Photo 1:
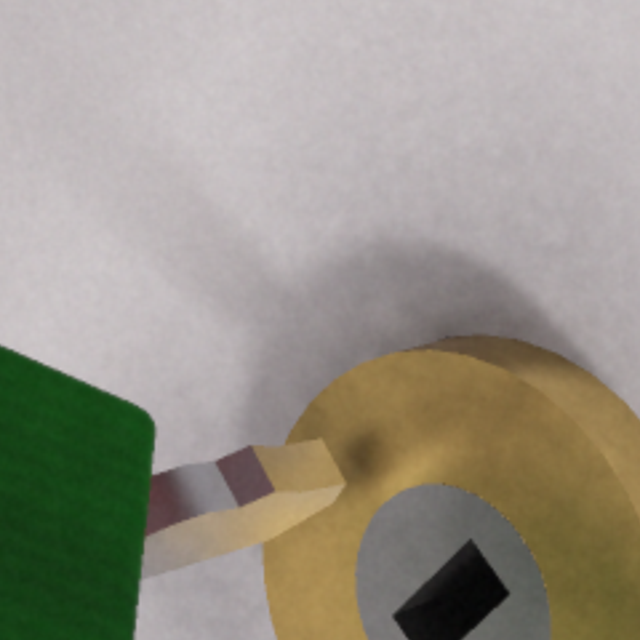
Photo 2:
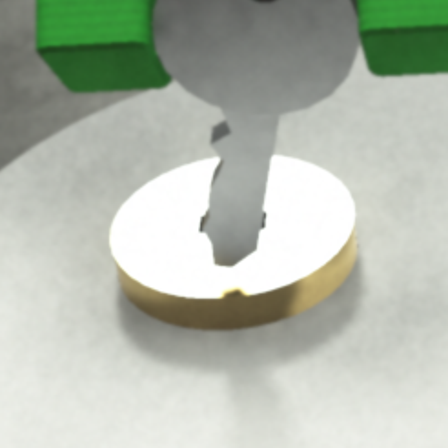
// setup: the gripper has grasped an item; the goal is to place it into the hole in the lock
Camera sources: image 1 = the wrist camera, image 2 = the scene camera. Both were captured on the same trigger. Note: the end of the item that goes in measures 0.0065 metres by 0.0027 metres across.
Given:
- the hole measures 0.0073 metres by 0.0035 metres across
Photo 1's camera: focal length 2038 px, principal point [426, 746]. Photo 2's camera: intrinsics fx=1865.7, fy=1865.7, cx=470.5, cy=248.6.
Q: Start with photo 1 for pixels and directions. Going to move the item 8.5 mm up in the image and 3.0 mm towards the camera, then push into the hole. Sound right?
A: No. That move goes the wrong way. Swing the item's tail end 15.4 degrees towards the camera, pivoting on its tip. Move the item 8.5 mm down in the image and 3.0 mm towards the camera. Then guide it straight in.
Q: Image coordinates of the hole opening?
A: [450, 605]
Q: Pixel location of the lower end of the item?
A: [327, 470]
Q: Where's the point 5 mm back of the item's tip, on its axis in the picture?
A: [244, 495]
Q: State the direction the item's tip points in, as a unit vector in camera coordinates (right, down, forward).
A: [0.80, -0.31, 0.52]
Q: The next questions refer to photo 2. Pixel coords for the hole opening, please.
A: [232, 222]
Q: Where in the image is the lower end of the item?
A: [223, 258]
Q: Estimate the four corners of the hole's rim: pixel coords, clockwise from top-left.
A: [199, 215], [268, 211], [266, 230], [197, 234]
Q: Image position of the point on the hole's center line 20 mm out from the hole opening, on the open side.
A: [207, 60]
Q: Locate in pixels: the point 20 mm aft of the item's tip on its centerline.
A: [245, 107]
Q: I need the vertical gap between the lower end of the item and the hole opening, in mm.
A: 1.9
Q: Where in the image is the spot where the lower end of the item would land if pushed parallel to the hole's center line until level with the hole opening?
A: [226, 273]
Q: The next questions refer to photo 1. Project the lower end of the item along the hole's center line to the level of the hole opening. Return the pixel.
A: [351, 463]
